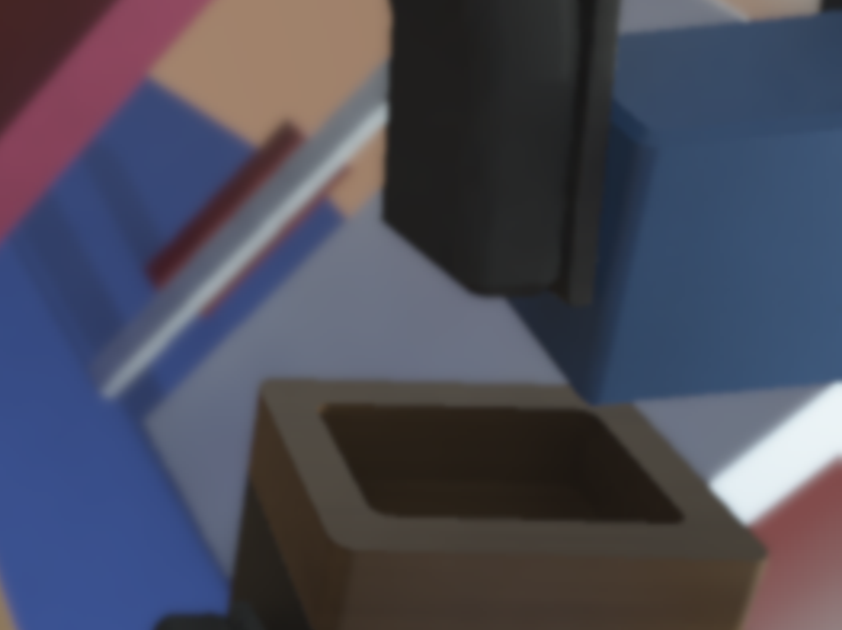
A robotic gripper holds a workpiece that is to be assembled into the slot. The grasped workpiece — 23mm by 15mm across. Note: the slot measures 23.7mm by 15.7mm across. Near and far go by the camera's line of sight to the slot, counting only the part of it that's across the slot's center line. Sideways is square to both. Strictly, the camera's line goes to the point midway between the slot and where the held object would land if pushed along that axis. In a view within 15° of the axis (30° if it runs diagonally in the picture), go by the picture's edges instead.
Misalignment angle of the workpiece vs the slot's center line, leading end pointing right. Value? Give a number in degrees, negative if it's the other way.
1.3
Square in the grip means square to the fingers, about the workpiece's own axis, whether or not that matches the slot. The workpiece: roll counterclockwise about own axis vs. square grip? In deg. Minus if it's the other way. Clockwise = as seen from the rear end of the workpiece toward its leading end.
0.0
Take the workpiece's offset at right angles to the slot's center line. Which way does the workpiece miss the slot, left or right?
right
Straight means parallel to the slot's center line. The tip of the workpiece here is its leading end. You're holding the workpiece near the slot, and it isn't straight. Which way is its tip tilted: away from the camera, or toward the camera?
away
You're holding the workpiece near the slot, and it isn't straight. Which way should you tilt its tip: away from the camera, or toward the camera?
toward
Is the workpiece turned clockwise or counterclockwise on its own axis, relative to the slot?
Counterclockwise
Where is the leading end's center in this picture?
(689, 333)
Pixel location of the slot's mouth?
(489, 459)
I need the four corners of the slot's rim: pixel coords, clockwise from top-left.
(312, 402), (592, 408), (693, 524), (372, 516)
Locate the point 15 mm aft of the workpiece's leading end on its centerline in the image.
(735, 160)
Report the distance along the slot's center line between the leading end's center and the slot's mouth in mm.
13 mm
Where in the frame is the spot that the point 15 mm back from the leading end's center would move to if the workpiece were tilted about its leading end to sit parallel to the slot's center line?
(742, 147)
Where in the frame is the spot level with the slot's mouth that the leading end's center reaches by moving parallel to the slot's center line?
(647, 481)
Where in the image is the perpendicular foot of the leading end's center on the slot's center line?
(522, 314)
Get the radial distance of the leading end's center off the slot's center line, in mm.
11
